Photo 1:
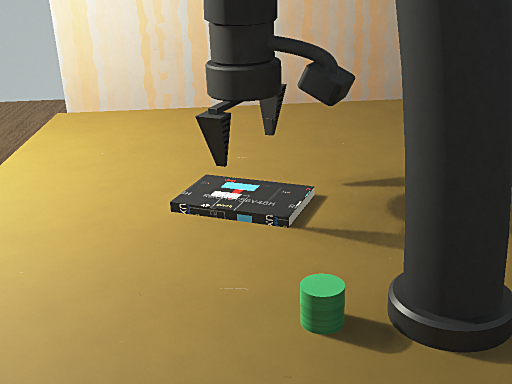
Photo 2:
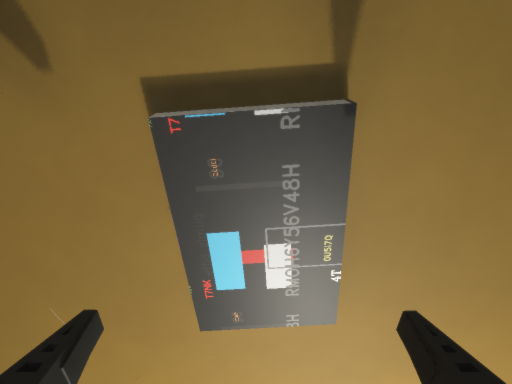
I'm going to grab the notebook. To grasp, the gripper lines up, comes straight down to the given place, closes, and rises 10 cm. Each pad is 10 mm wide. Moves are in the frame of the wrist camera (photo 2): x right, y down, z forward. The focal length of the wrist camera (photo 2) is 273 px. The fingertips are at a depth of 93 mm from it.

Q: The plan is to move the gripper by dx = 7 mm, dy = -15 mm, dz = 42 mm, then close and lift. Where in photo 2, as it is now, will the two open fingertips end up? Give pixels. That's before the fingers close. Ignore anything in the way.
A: (163, 248) and (369, 249)

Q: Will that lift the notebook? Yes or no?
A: No
